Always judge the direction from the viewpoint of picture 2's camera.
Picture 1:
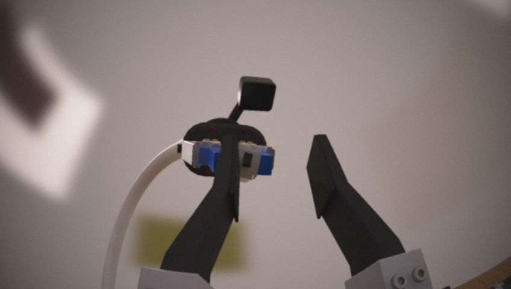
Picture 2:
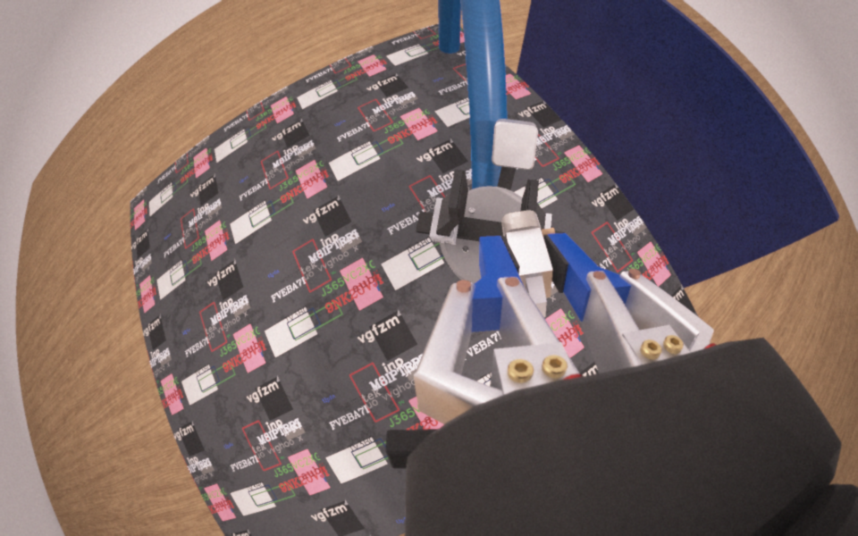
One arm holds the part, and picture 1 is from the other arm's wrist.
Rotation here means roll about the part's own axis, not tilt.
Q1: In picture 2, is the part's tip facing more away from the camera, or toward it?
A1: Away

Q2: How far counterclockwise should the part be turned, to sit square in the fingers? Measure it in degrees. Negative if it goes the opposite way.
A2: -12
